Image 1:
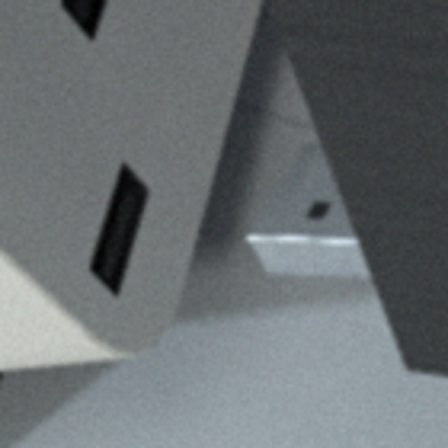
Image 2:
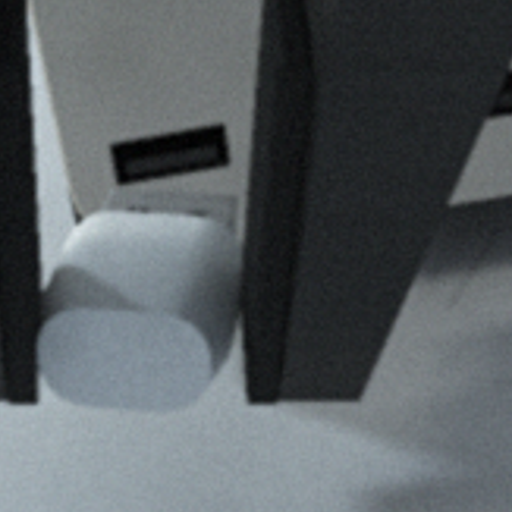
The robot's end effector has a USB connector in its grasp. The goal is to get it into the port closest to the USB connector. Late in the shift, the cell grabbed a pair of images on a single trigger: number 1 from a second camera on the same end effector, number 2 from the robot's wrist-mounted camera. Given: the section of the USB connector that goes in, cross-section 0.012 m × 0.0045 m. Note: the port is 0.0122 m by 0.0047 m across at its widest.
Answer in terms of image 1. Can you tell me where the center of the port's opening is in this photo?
[120, 228]
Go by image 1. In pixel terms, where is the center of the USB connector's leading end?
[285, 207]
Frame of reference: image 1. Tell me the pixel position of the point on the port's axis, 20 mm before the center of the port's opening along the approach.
[314, 202]
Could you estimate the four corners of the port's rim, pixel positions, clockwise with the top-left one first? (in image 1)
[122, 159], [150, 190], [117, 299], [87, 270]
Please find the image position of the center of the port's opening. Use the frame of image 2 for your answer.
[170, 155]
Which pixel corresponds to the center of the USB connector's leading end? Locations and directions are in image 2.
[174, 213]
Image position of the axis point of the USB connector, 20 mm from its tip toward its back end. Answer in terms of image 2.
[142, 304]
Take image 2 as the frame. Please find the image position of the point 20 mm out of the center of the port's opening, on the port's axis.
[176, 224]
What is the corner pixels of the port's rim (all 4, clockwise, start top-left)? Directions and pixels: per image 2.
[108, 143], [224, 122], [231, 166], [116, 186]
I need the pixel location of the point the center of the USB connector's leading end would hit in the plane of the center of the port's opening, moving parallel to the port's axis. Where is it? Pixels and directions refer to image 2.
[169, 154]
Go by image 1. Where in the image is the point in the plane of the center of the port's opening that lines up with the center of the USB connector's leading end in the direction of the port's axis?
[119, 229]
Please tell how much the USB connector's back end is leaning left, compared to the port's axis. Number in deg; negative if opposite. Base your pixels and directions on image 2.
9
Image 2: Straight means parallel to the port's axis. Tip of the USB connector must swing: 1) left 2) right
1
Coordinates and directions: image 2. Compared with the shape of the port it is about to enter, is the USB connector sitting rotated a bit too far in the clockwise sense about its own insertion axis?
Yes
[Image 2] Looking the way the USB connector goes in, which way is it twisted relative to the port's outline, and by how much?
Clockwise, 11°
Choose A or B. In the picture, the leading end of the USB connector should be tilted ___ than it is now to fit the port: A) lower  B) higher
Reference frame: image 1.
A
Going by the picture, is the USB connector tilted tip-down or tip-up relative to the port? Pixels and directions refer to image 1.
tip-up
